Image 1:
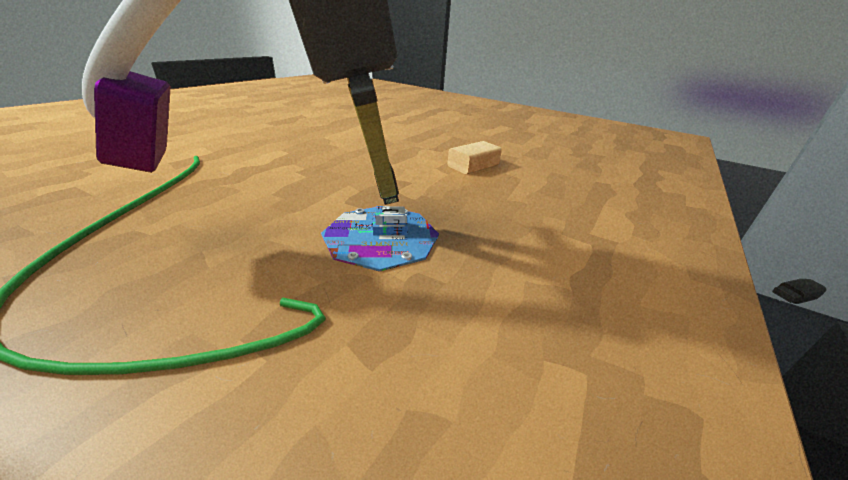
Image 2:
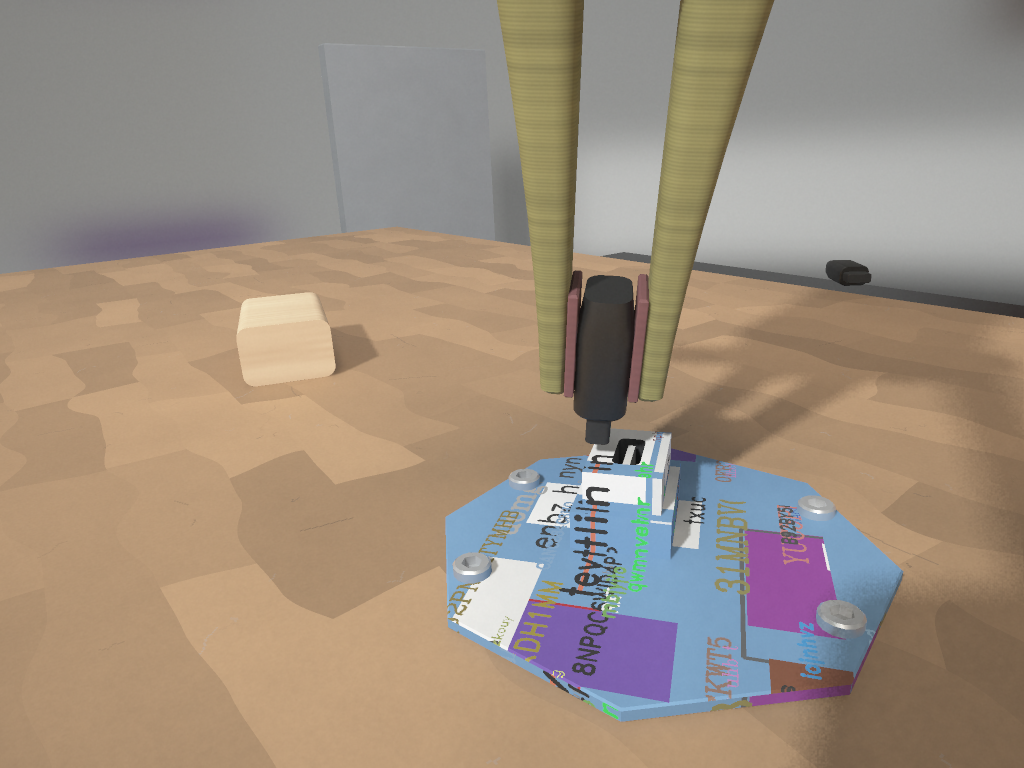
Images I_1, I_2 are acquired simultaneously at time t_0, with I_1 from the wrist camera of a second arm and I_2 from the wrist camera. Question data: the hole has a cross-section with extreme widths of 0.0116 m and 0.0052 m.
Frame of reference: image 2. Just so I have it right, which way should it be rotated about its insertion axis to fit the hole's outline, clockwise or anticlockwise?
Clockwise
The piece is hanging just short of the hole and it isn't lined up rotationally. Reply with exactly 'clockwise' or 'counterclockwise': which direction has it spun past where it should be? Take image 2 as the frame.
counterclockwise
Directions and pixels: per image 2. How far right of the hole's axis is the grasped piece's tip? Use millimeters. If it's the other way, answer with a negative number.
-6
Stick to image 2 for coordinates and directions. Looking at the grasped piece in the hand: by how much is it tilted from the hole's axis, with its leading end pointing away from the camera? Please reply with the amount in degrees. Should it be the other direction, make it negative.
13.4
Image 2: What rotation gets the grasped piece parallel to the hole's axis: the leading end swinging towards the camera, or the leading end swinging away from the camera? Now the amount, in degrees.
13.4° towards
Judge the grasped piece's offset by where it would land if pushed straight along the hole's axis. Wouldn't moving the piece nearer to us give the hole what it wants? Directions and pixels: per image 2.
Yes
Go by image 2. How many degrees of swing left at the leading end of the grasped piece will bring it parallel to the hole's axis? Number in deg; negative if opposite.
-4.1
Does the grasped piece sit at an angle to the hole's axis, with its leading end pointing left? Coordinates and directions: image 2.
yes
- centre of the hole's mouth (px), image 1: [390, 210]
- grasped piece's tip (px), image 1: [391, 201]
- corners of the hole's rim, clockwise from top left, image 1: [382, 209], [398, 209], [398, 212], [382, 212]
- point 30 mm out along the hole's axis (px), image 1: [390, 170]
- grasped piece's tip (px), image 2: [598, 427]
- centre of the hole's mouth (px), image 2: [629, 451]
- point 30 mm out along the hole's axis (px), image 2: [631, 296]
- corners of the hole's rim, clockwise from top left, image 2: [619, 437], [646, 440], [639, 465], [610, 463]
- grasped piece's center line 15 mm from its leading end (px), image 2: [603, 361]
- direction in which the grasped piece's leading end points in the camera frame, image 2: [0.01, 0.84, 0.55]
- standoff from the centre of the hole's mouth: 4 mm
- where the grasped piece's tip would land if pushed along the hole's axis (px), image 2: [598, 447]
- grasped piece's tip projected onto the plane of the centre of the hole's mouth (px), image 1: [391, 206]
